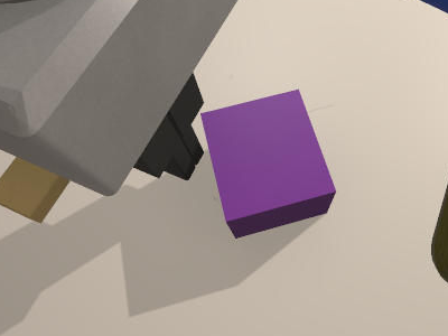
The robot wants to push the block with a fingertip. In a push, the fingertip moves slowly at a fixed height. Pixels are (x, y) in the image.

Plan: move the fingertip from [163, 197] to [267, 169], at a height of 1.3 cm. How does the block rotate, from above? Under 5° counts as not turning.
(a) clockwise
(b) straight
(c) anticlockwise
b
